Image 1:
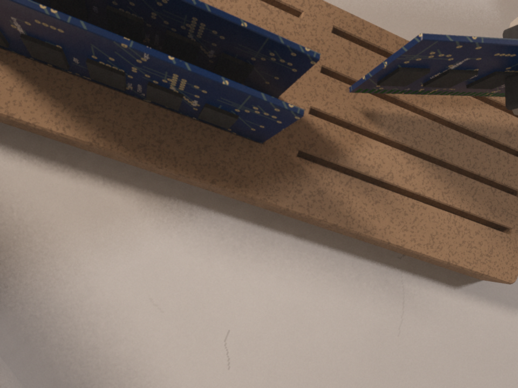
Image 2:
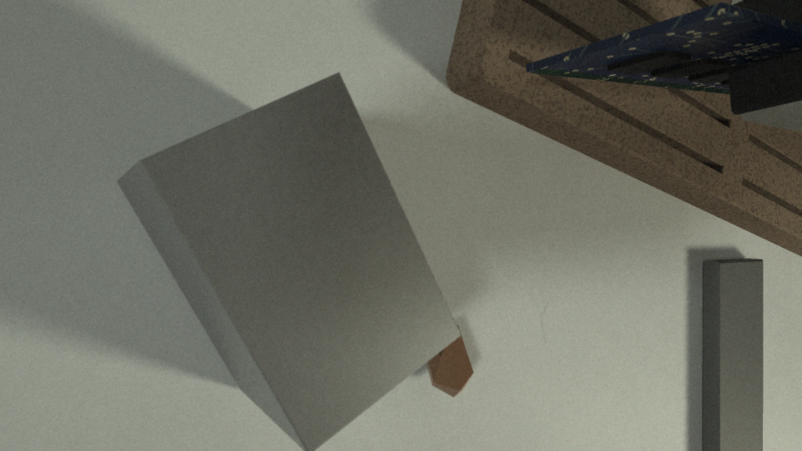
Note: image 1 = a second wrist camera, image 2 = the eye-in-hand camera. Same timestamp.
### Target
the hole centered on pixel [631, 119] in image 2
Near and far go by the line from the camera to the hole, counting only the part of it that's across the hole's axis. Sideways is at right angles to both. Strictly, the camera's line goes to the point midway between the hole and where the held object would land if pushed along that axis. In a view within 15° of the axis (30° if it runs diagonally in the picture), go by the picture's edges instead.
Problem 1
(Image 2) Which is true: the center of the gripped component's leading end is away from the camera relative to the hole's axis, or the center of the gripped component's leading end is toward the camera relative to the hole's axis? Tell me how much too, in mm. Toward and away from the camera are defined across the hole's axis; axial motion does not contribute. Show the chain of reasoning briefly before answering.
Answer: Image 2: leading end at [646, 82], hole at [631, 119]
Image 1: leading end at [466, 93], hole at [439, 78]
Let g be the gap along the axis, d the offset away from image 2's camera, and s the offset downward in image 2
s ≈ -7.7 mm
In image 2 it looks 4.3 mm out along the axis: 0.8 g + 0.6 d + 0.02 s = 4.3
In image 1 it looks 5.1 mm out along the axis: 0.68 g - 0.71 d + 0.19 s = 5.1
Solving: g = 7.3 mm, d = -2.3 mm
Answer: 2.3 mm toward

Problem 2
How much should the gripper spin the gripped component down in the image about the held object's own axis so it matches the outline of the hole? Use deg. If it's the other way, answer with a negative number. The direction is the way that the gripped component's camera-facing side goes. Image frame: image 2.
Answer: -19

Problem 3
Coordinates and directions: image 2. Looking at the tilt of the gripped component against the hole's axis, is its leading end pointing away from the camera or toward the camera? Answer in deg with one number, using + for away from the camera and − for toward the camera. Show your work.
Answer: Leading end at [646, 82]
30 mm back along its center line: [794, 48]
If it were straight, that would be at [789, 47]
The difference has a component of 5.4 px away from the camera
At about 2.74 px/mm, that's 5.4 / 2.74 = 2.0 mm
Its tail end leans asin(2.0 / 30) = 4° that way, so its leading end points toward the camera
Answer: -4
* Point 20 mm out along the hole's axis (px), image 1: [487, 54]
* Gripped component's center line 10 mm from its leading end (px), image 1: [490, 83]
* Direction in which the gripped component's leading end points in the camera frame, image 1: [-0.21, 0.07, 0.97]
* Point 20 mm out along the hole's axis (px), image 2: [711, 104]
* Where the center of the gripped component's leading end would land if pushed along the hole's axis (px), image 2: [620, 88]
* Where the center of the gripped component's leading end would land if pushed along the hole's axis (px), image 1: [450, 100]

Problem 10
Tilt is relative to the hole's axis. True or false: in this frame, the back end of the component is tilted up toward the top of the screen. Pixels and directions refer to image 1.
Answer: True

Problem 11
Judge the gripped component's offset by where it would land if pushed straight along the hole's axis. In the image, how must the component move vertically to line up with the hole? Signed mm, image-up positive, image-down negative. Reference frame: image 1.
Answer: +8.1 mm

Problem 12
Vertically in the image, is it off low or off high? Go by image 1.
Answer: Low
